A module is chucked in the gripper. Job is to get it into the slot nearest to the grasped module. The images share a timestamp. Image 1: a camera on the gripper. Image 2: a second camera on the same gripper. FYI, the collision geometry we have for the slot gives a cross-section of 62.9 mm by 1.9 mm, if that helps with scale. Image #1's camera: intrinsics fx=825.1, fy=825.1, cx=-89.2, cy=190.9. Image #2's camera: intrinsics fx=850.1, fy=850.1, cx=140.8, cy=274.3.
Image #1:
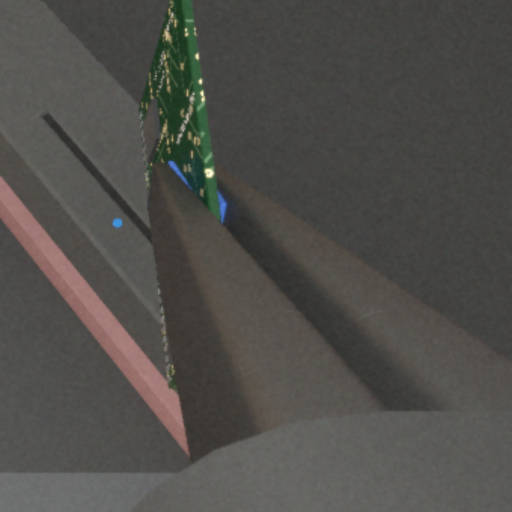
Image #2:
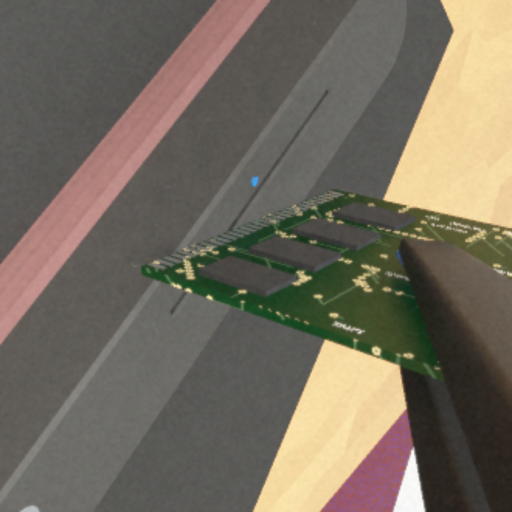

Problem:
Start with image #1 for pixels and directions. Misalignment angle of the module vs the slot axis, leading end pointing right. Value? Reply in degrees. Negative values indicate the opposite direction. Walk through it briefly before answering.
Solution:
Leading end at (156, 241)
50 mm back along its center line: (200, 157)
If it were straight, that would be at (239, 126)
The difference has a component of 43.2 px left
At about 6.23 px/mm, that's 43.2 / 6.23 = 6.9 mm
Its tail end leans asin(6.9 / 50) = 8° that way, so its leading end points right
Final answer: +8

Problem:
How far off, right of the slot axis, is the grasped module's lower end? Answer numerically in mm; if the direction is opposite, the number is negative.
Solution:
+3.4

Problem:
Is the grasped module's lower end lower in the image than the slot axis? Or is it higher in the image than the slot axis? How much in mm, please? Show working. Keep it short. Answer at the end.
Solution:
Leading end at (156, 241), slot at (132, 213)
Gap along the axis ≈ 3.5 mm
Pushed straight in, it lands at (152, 247)
Its miss has a component of 34.6 px down in the image
Scale that way ≈ 4.2 px/mm
Offset = 34.6 / 4.2 = 8.2 mm
Final answer: 8.2 mm lower

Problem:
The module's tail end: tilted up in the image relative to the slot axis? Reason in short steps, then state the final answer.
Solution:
Leading end at (156, 241)
50 mm back along its center line: (200, 157)
If it were straight, that would be at (239, 126)
The difference has a component of 29.5 px down in the image
At about 5.57 px/mm, that's 29.5 / 5.57 = 5.3 mm
Its tail end leans asin(5.3 / 50) = 6° that way, so its leading end points up in the image
Final answer: No

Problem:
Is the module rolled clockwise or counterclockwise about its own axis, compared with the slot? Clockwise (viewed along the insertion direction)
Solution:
Clockwise
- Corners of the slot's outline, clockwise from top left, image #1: (44, 117), (50, 113), (231, 320), (224, 325)
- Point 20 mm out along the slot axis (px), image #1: (156, 173)
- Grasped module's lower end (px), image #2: (248, 226)
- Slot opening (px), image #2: (257, 195)
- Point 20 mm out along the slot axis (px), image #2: (346, 226)
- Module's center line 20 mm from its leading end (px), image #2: (337, 250)
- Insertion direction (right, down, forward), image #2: [-0.79, -0.35, 0.50]
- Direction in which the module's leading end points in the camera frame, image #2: [-0.73, -0.26, 0.63]
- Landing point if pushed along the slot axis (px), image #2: (233, 220)

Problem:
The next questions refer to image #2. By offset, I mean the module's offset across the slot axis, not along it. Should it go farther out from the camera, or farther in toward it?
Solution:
Farther out from the camera, 6.1 mm.

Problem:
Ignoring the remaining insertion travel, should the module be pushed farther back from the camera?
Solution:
Yes.
